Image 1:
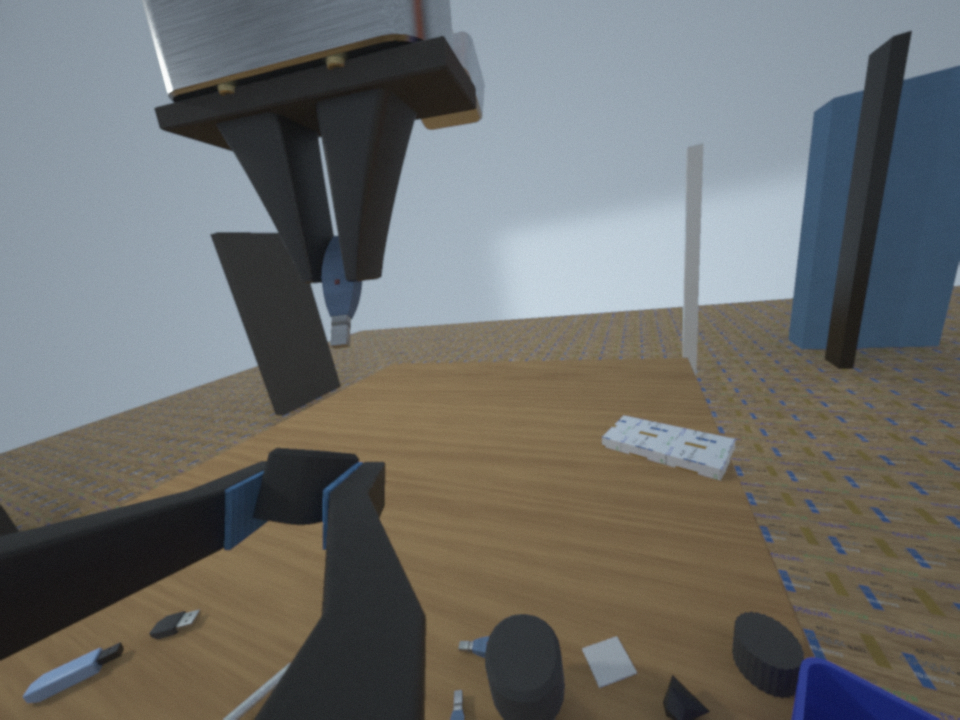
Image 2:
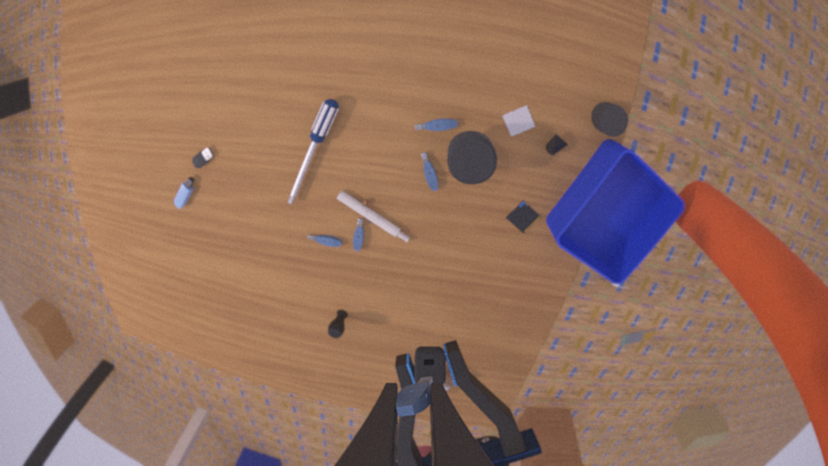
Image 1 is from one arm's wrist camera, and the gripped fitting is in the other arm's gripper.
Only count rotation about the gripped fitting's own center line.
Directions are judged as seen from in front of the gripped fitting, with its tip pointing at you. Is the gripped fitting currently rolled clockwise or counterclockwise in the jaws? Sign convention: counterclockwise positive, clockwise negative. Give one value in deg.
-12
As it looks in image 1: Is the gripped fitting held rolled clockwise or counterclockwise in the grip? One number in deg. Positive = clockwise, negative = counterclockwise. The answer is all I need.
12
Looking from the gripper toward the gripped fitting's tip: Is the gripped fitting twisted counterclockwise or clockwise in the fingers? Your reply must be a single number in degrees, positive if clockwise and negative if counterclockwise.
-12
